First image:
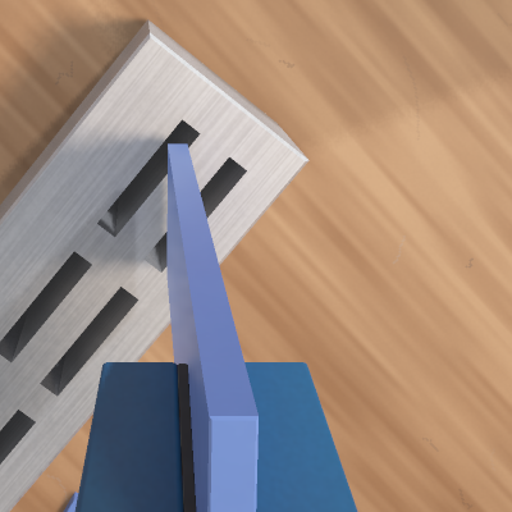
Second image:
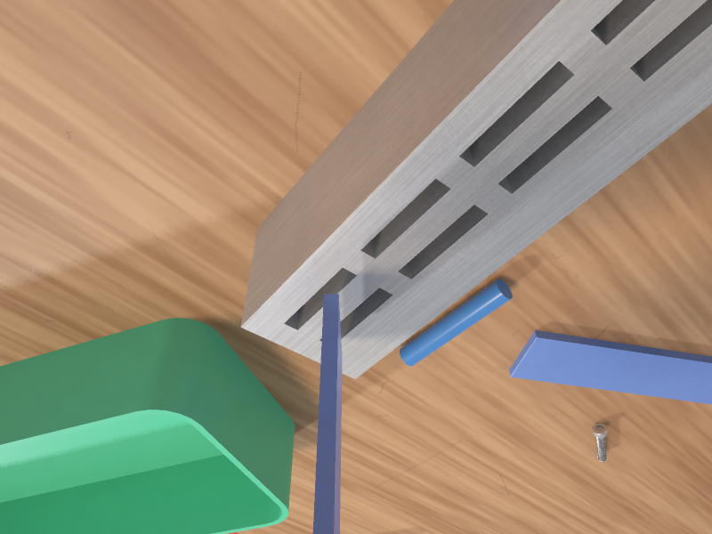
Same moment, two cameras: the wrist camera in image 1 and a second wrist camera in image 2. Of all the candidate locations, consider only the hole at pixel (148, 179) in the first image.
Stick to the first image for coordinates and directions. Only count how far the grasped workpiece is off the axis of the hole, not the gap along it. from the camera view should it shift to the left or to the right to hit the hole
to the left
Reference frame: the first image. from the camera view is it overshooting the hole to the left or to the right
to the right
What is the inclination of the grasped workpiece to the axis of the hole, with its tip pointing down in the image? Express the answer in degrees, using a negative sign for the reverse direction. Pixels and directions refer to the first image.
0
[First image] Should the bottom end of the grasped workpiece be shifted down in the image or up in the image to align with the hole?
Up
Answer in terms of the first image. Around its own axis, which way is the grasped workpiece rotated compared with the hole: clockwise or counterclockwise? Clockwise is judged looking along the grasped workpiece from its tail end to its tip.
Counterclockwise
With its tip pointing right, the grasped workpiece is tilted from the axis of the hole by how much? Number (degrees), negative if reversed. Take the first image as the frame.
0
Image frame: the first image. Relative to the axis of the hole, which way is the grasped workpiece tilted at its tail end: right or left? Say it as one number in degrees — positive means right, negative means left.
0
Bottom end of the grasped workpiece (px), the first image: (177, 210)
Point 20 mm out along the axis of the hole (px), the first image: (149, 207)
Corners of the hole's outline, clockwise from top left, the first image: (182, 119), (200, 133), (115, 237), (96, 223)
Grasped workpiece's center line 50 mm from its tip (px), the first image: (192, 317)
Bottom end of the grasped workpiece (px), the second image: (333, 328)
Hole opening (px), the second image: (354, 318)
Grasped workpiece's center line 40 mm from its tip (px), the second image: (329, 479)
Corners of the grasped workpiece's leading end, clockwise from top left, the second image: (323, 293), (338, 293), (342, 359), (328, 359)
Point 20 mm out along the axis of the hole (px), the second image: (355, 381)
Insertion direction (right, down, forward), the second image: [0.00, -0.69, 0.72]
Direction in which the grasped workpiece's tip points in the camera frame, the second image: [0.00, -0.69, 0.72]
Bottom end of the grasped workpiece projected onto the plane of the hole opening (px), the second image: (334, 307)
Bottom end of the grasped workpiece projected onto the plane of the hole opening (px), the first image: (175, 200)
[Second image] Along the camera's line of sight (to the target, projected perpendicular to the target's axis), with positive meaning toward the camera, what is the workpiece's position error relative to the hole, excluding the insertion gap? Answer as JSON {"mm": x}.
{"mm": 4}
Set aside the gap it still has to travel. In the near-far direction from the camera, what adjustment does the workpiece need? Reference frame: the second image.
Move it farther from the camera.
